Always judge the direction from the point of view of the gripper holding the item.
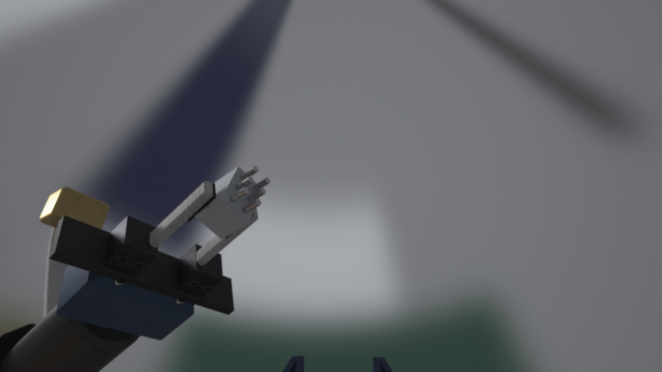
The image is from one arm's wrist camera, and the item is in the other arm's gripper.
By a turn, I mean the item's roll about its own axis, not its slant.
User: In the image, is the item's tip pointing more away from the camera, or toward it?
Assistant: Toward

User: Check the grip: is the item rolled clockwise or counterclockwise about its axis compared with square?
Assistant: Counterclockwise
